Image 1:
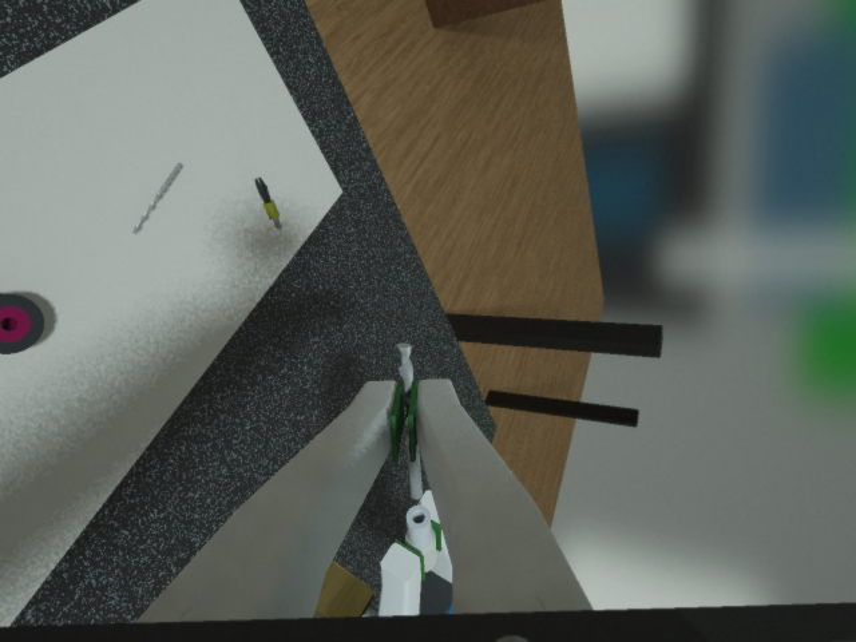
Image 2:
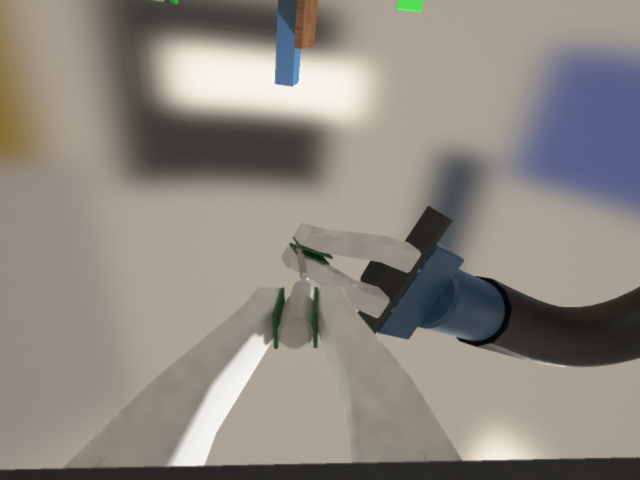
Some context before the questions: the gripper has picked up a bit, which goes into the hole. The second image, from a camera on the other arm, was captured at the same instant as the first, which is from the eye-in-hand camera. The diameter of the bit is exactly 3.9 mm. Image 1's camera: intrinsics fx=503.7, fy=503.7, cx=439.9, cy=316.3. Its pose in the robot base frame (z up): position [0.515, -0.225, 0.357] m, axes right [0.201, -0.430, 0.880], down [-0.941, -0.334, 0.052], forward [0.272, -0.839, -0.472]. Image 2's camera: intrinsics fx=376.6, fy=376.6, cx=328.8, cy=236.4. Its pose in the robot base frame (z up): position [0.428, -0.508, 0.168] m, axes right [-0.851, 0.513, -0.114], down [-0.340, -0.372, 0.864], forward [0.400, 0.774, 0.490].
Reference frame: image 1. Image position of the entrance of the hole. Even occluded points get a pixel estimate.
(418, 516)
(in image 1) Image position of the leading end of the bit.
(416, 495)
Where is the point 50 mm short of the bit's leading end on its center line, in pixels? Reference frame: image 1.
(407, 387)
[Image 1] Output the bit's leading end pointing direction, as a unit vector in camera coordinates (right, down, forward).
[0.02, 0.80, 0.59]
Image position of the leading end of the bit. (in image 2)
(304, 277)
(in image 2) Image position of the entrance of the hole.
(302, 289)
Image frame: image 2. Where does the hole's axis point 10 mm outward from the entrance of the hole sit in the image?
(303, 282)
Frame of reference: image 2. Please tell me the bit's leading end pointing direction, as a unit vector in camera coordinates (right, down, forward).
[0.13, 0.30, -0.94]
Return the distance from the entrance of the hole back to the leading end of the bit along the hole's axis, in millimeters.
16.8 mm
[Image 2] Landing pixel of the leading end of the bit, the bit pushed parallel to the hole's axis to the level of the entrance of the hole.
(302, 289)
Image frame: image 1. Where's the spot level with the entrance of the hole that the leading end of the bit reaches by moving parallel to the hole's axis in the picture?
(418, 516)
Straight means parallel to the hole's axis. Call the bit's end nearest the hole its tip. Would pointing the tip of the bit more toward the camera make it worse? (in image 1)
Yes
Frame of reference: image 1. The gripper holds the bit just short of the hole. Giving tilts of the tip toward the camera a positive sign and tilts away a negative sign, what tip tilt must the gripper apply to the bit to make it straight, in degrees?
-8°
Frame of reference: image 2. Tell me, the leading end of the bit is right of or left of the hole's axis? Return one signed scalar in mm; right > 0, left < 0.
-0.2
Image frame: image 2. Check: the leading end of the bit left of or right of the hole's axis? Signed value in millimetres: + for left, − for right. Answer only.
+0.2
